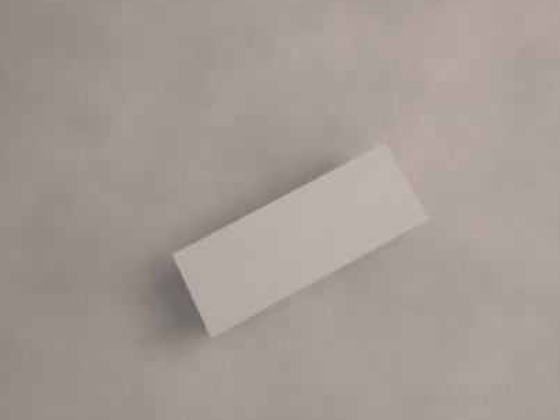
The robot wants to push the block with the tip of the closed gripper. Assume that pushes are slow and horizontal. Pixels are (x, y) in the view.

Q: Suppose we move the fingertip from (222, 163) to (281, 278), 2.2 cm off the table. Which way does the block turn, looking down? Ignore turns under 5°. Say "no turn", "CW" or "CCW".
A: CCW
